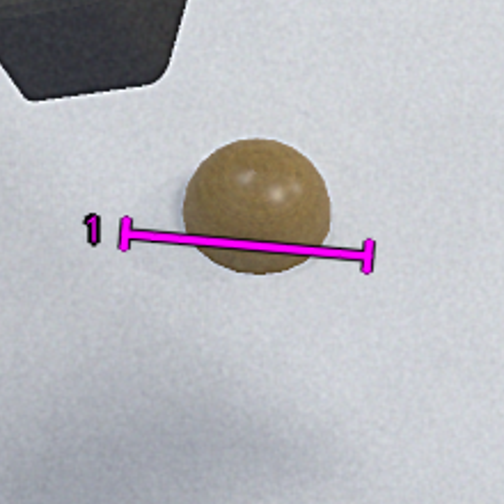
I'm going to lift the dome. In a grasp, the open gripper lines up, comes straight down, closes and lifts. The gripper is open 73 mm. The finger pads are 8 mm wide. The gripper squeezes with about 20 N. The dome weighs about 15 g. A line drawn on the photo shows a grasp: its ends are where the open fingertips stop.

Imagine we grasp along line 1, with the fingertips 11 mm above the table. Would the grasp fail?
Yes
